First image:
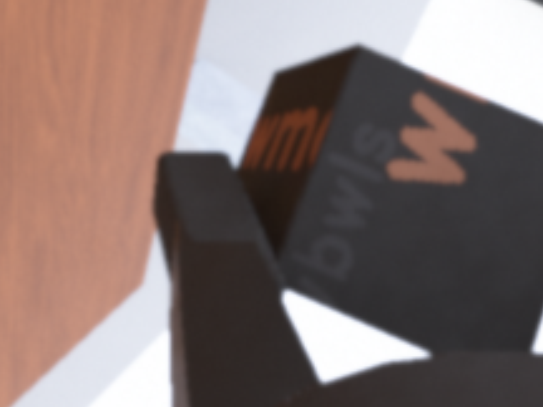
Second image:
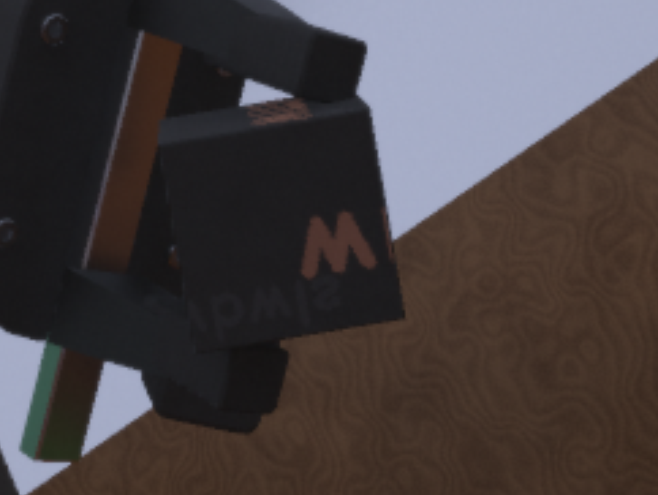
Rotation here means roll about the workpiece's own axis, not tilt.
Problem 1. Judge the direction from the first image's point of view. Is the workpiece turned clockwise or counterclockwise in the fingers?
Clockwise
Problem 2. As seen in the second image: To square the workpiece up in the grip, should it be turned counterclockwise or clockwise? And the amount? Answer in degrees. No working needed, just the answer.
Clockwise, 23.7°
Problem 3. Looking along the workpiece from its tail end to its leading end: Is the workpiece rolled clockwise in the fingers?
Yes
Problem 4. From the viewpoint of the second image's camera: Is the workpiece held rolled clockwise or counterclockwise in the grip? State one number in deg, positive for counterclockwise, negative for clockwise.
23.7
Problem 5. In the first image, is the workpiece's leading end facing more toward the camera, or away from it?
Away
